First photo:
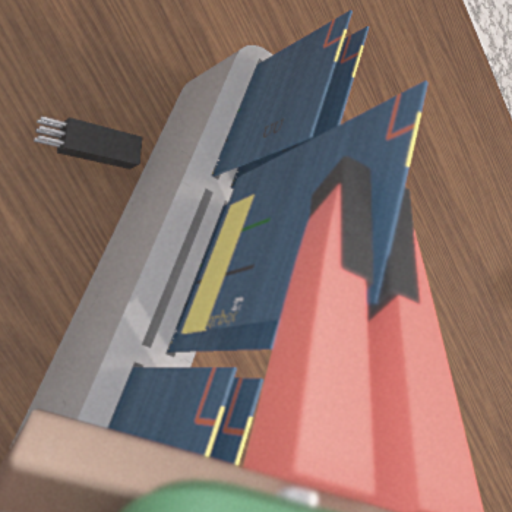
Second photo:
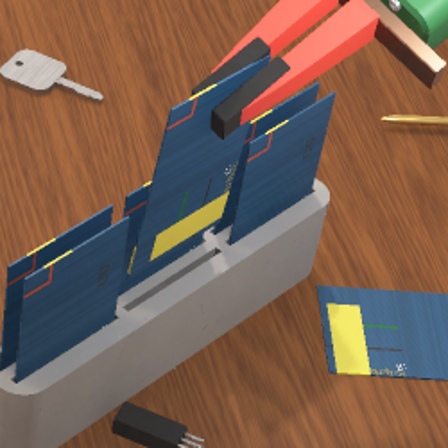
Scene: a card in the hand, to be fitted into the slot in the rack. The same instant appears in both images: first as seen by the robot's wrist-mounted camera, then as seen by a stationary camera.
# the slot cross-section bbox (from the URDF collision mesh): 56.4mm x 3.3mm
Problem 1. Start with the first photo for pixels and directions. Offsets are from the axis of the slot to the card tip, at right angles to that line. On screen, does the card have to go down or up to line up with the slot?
Down
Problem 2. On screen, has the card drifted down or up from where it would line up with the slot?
Up
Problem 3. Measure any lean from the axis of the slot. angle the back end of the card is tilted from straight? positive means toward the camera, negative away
+4.2°
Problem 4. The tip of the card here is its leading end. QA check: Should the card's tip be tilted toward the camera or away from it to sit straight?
The tip should be tilted 4.2° toward the camera.
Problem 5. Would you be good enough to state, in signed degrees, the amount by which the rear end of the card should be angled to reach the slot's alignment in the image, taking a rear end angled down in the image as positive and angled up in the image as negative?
+3.0°
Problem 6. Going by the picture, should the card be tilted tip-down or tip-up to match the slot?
tip-up
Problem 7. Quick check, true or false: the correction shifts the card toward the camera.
True
